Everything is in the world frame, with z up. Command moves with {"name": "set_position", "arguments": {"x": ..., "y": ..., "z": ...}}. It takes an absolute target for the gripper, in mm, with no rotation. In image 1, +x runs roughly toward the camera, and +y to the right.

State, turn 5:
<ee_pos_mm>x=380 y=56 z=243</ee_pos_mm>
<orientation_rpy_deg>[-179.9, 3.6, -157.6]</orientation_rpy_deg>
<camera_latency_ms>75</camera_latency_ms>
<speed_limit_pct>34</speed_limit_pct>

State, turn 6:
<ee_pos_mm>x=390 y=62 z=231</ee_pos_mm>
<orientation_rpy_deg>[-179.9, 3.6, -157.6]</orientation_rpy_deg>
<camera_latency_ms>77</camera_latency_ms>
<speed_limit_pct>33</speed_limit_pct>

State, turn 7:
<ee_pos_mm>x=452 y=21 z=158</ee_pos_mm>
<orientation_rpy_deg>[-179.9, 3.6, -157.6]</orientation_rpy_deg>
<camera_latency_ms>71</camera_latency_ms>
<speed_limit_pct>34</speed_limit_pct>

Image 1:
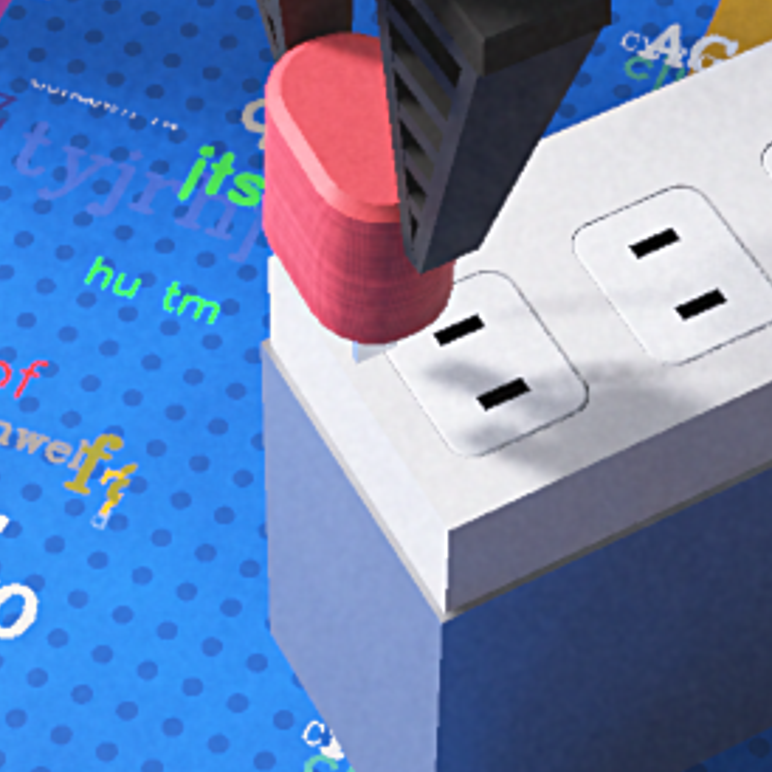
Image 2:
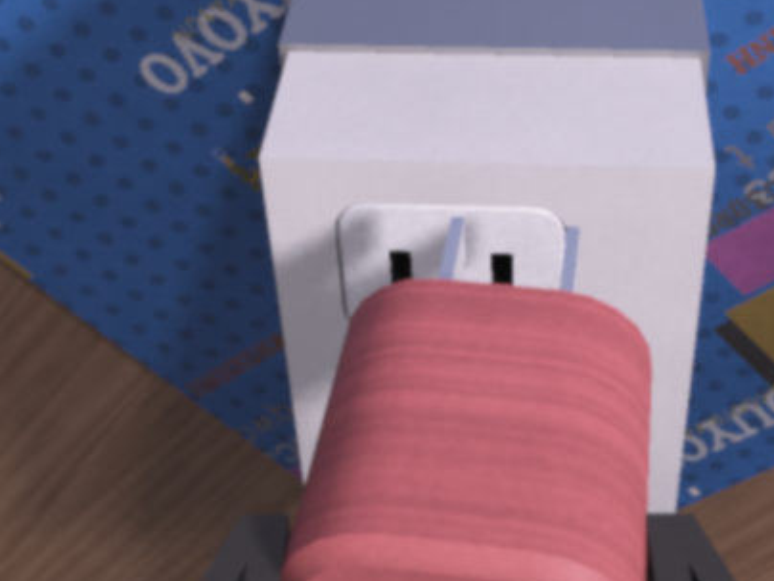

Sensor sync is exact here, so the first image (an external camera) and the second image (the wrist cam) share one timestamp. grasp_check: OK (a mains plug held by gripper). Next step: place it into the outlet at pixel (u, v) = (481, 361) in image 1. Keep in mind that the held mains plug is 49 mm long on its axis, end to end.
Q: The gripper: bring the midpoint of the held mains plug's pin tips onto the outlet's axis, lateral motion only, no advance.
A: {"name": "set_position", "arguments": {"x": 453, "y": 39, "z": 158}}
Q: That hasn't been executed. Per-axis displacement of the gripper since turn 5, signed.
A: x=72 y=-35 z=-85
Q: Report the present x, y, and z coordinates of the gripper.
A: x=452 y=21 z=158
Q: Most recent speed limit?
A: 34%
